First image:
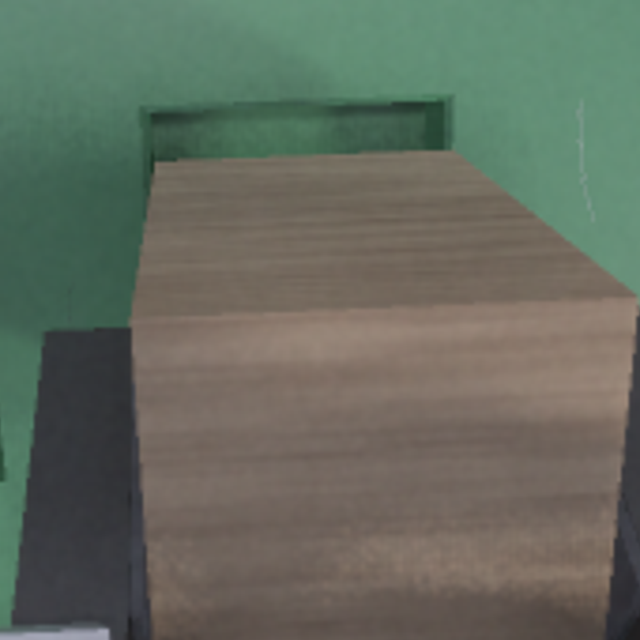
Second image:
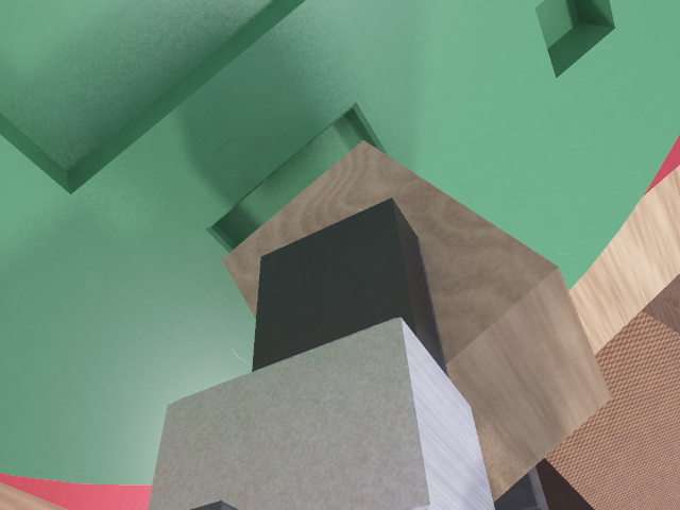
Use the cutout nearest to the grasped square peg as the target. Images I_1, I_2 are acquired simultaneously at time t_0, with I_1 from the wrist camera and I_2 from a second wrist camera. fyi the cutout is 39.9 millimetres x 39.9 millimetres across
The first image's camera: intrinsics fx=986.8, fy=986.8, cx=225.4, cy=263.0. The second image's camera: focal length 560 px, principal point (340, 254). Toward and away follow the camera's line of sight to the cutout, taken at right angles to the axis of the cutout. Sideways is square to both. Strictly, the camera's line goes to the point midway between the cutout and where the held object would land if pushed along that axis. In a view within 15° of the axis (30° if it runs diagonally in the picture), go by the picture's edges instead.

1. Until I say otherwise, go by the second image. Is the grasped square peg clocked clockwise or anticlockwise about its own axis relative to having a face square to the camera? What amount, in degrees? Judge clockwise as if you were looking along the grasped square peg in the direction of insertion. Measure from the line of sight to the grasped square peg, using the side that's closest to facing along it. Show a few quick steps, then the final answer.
Across its leading end, its midline runs from (274, 310) to (401, 201)
Square to the camera, that would run from (276, 312) to (399, 198)
So it's rolled about 3° clockwise
Answer: 3° clockwise
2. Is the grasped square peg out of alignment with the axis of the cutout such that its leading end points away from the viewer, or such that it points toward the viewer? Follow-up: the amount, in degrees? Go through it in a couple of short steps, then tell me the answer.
If it were straight, the grasped square peg would be seen about 39° from end-on
It's seen about 39° from end-on
Its back end leans 39 - 39 = 0°
Answer: 0°
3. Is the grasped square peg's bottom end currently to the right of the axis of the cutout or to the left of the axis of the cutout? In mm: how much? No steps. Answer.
3.0 mm left
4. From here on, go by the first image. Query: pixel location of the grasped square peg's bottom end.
(306, 295)
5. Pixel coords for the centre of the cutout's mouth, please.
(299, 250)
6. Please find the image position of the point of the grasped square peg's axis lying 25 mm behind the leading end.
(332, 376)
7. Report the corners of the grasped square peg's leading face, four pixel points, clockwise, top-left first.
(155, 161), (453, 149), (443, 417), (170, 430)
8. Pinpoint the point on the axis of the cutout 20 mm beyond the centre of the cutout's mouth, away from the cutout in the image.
(316, 300)
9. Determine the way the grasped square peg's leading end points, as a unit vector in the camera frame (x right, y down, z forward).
[-0.03, -0.31, 0.95]
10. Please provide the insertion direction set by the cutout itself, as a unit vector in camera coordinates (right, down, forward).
[-0.03, -0.31, 0.95]
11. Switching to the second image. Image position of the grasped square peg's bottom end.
(338, 255)
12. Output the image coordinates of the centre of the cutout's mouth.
(330, 228)
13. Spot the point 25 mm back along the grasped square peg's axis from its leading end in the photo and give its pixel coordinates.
(395, 317)
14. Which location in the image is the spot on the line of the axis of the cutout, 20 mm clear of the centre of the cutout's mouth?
(370, 268)
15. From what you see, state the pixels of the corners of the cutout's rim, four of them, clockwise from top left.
(211, 228), (354, 108), (427, 227), (309, 327)
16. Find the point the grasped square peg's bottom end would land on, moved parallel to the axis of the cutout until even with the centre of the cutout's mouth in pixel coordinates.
(320, 236)
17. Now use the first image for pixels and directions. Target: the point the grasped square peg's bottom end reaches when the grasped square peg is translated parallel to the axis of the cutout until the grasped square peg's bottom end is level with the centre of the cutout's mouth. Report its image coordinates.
(298, 271)
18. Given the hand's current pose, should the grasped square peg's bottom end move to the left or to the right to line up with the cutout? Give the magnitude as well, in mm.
1.0 mm right
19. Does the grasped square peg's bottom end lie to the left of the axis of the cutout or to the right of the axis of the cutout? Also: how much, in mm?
1.0 mm left
